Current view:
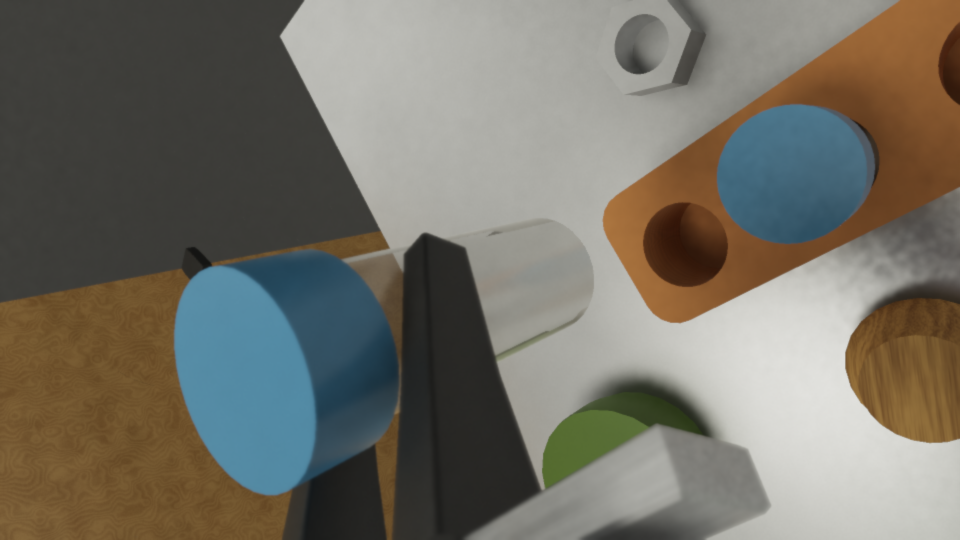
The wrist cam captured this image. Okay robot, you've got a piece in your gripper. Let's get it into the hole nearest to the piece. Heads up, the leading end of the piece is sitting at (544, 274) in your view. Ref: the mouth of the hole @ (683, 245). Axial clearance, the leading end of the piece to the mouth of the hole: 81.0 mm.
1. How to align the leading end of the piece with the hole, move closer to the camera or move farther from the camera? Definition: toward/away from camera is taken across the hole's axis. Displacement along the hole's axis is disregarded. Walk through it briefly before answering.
Leading end at (544, 274), hole at (683, 245)
Gap along the axis ≈ 81.0 mm
Pushed straight in, it lands at (671, 228)
Its miss has a component of 5.2 px farther from the camera
Scale that way ≈ 2.96 px/mm
Offset = 5.2 / 2.96 = 1.8 mm
Answer: Closer
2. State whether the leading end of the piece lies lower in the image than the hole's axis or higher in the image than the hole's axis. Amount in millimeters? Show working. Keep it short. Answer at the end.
Leading end at (544, 274), hole at (683, 245)
Gap along the axis ≈ 81.0 mm
Pushed straight in, it lands at (671, 228)
Its miss has a component of 20.3 px up in the image
Scale that way ≈ 3.05 px/mm
Offset = 20.3 / 3.05 = 6.7 mm
Answer: 6.7 mm higher
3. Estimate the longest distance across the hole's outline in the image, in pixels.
86
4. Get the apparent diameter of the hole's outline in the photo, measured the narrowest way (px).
83
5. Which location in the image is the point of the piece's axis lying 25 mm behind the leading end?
(480, 297)
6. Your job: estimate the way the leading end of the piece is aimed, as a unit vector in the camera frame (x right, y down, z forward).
[0.59, -0.18, 0.78]
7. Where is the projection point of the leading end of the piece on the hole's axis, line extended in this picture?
(561, 298)
